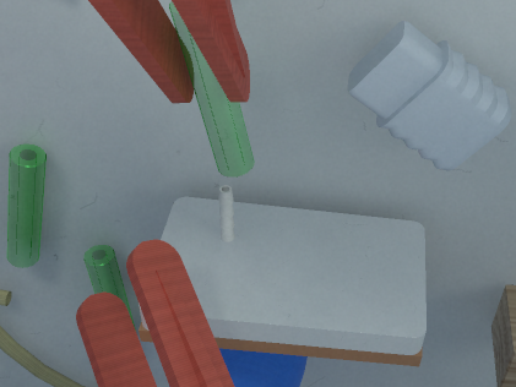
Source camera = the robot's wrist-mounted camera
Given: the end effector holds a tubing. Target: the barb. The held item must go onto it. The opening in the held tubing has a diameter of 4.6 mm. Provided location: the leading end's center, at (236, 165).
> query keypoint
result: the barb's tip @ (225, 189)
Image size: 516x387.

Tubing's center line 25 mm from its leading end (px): (214, 87)
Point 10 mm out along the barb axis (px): (224, 161)
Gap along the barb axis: 0.009 m
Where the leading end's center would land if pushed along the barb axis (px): (236, 190)
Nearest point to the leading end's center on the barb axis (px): (224, 164)
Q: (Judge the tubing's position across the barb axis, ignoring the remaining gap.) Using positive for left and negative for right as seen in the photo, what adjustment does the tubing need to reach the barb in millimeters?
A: +3 mm
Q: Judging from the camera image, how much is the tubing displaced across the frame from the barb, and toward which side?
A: 3 mm toward the right
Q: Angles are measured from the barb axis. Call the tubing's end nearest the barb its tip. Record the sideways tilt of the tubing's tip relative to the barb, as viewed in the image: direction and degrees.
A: Right, 11°
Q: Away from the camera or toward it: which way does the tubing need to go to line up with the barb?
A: away
